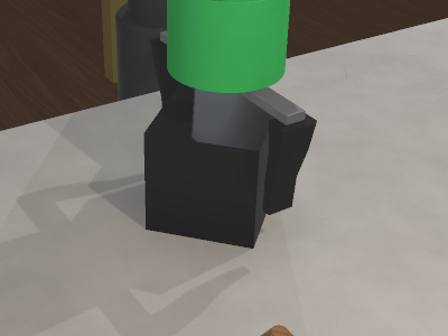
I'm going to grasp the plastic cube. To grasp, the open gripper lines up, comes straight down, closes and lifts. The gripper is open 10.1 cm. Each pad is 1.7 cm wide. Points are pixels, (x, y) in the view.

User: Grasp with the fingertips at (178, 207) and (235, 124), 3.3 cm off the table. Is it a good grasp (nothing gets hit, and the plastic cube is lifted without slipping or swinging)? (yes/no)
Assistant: yes
